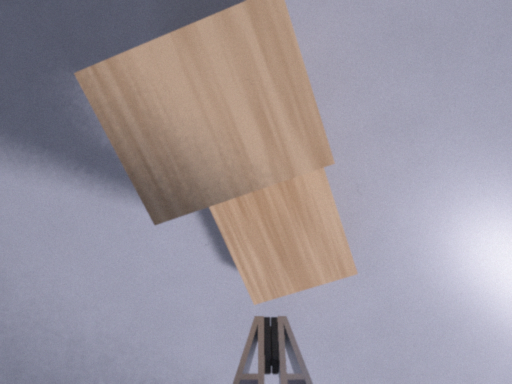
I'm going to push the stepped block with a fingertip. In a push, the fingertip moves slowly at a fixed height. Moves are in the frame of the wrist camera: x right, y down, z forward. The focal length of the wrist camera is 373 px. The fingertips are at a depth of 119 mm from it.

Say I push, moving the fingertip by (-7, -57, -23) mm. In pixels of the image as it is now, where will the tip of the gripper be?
(246, 134)

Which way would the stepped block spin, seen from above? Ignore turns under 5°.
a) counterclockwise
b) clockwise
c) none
c

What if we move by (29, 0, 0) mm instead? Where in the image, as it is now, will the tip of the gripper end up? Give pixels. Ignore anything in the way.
(361, 324)
